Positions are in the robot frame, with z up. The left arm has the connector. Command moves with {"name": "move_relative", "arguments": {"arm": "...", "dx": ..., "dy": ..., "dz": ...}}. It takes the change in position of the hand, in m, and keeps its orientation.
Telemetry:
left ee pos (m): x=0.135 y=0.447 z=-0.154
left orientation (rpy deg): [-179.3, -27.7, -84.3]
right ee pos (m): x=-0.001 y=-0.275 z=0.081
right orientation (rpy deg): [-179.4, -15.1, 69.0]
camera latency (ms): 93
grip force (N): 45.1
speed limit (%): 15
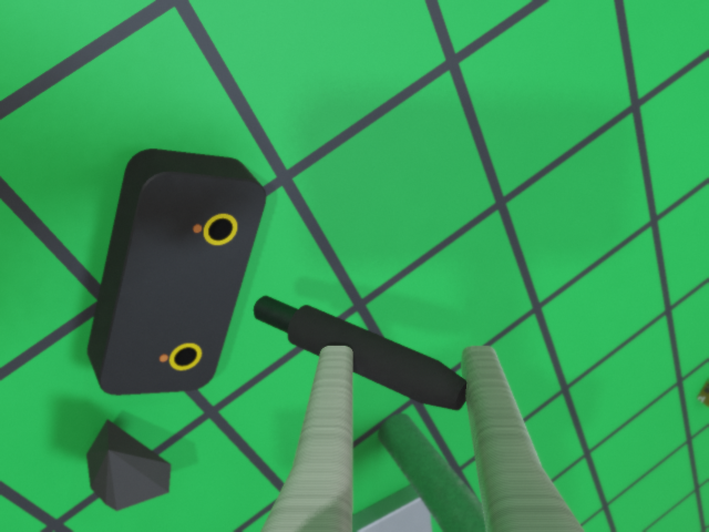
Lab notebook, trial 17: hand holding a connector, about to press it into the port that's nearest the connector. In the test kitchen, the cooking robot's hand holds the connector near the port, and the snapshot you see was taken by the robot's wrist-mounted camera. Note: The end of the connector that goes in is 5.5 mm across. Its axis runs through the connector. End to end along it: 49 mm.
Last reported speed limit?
15%

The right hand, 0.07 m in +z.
{"name": "move_relative", "arguments": {"arm": "right", "dx": 0.000, "dy": 0.000, "dz": 0.070}}

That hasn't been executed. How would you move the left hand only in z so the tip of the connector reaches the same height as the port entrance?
{"name": "move_relative", "arguments": {"arm": "left", "dx": 0.000, "dy": 0.000, "dz": -0.029}}
